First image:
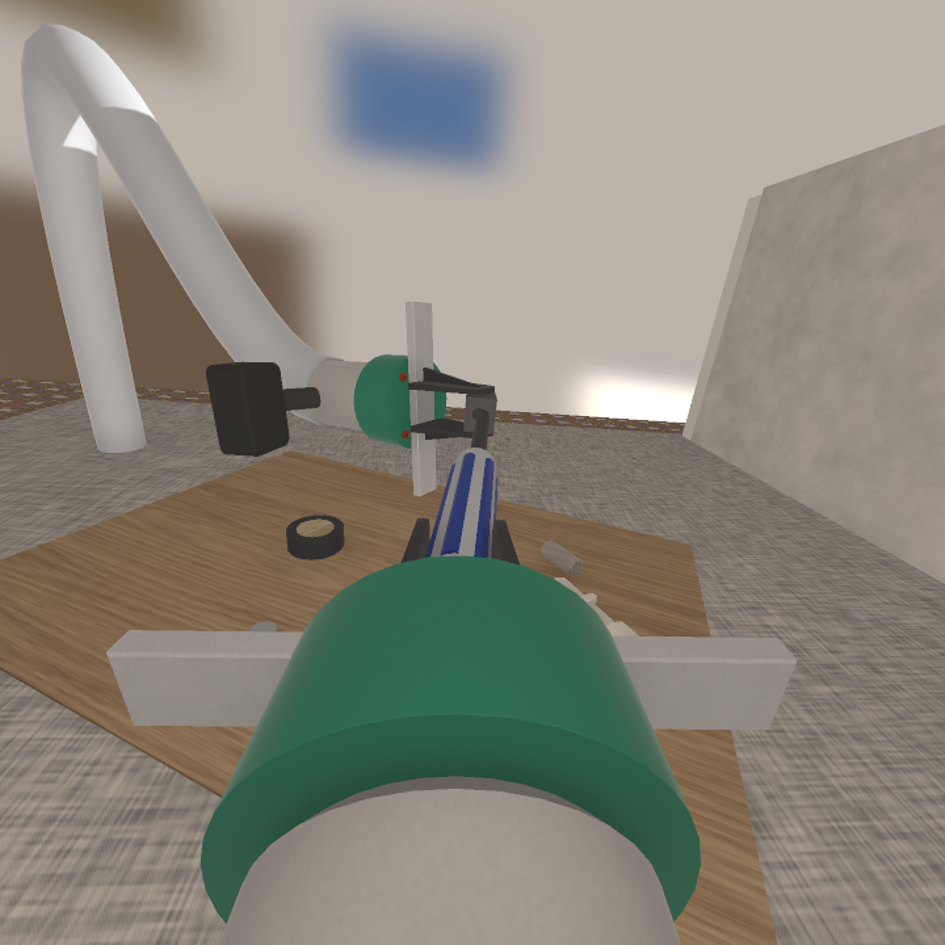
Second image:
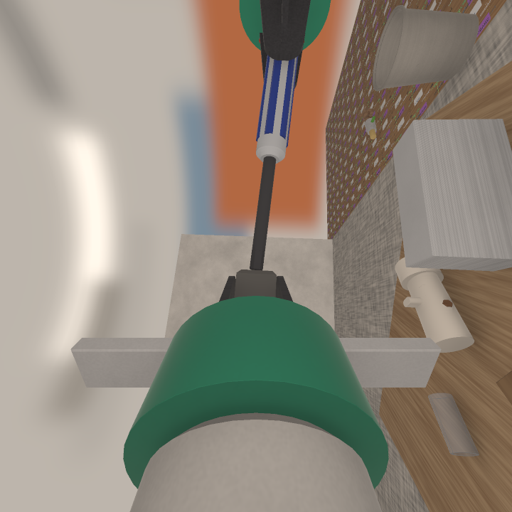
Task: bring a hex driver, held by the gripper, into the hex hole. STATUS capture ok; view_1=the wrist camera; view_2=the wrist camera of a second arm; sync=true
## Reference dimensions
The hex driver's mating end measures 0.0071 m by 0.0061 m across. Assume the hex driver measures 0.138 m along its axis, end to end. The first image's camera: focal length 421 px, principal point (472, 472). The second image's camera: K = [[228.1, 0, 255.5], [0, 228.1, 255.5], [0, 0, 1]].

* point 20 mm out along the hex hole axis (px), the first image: (479, 424)
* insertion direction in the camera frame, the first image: [-0.01, -0.38, 0.93]

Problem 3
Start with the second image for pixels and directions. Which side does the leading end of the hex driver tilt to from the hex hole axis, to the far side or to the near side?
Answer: far side

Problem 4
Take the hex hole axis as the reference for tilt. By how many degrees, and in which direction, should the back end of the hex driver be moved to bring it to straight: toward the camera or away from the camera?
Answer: 5°, away from the camera
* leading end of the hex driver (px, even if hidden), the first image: (483, 415)
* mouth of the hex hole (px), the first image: (478, 414)
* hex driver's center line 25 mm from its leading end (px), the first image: (481, 431)
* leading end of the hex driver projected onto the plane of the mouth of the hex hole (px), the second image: (255, 272)
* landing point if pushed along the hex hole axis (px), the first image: (483, 415)

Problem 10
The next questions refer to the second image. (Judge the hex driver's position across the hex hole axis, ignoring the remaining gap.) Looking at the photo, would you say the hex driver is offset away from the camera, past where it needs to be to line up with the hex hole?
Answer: Yes

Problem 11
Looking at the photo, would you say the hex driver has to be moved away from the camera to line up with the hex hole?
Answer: No
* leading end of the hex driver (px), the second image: (256, 270)
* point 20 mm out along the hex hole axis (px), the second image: (257, 234)
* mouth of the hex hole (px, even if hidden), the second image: (255, 271)
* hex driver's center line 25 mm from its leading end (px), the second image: (261, 224)

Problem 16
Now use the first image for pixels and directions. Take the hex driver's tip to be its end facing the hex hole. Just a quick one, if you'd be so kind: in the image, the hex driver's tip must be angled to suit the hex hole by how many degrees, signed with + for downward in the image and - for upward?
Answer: +3°

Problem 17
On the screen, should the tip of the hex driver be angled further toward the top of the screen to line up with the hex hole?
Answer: No

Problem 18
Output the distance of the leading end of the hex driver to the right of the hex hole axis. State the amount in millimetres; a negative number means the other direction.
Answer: +3

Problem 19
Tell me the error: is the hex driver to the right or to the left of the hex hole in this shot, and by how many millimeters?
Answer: To the right, 3 millimeters
